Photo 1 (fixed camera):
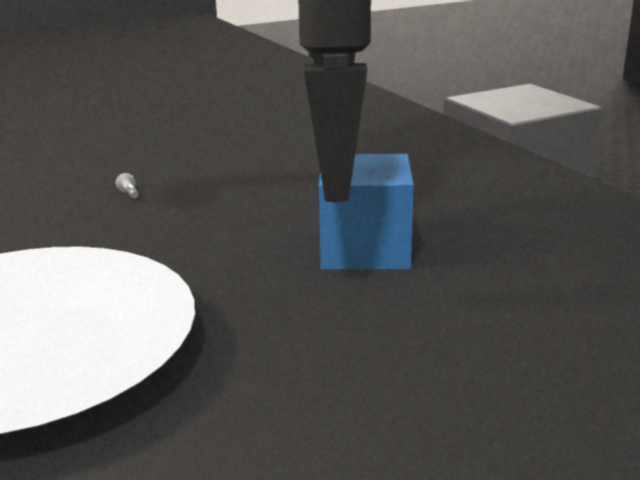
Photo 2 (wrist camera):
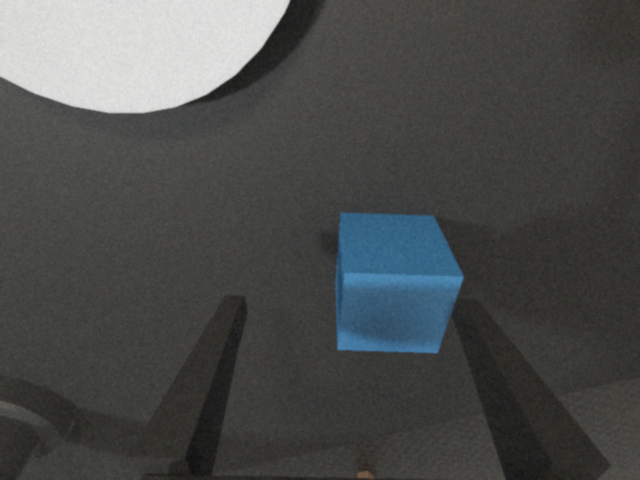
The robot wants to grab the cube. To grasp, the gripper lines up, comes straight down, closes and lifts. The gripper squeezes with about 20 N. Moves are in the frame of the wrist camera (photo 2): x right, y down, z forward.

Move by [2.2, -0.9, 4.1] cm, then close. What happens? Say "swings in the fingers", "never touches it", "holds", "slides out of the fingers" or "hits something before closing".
holds

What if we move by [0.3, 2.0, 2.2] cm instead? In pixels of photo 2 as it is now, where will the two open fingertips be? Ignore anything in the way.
[262, 340] and [440, 343]

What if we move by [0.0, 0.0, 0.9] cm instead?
[251, 299] and [445, 302]
